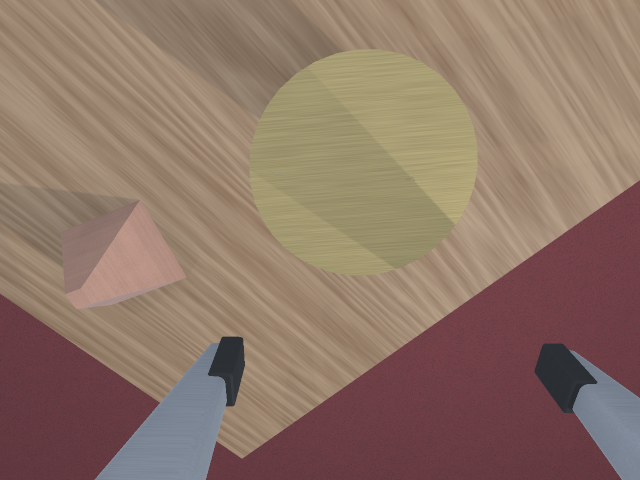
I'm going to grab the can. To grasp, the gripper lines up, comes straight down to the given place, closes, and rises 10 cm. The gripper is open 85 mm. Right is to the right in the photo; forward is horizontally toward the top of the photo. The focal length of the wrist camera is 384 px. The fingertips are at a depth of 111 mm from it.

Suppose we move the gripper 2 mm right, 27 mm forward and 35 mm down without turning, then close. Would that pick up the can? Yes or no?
No

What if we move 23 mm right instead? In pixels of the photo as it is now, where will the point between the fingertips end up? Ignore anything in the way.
[470, 354]

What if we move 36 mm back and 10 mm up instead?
[388, 471]

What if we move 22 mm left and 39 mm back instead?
[316, 448]

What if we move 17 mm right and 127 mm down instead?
[382, 211]

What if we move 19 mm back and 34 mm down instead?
[373, 334]

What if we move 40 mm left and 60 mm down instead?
[274, 261]

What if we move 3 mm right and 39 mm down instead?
[383, 286]
